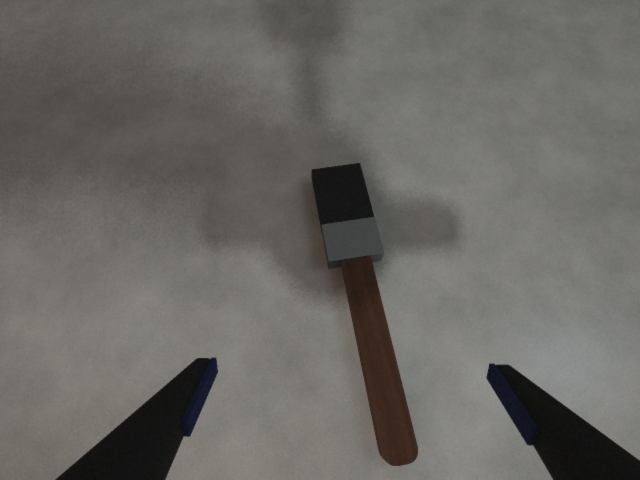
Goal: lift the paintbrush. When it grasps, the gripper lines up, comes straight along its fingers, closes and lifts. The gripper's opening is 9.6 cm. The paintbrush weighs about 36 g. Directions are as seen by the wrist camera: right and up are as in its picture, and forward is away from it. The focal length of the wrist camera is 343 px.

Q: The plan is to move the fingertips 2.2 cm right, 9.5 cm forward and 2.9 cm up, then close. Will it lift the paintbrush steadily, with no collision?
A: Yes.

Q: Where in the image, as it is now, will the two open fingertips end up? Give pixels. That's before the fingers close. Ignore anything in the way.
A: (296, 264) and (448, 267)

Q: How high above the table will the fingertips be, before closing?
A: 0.5 cm
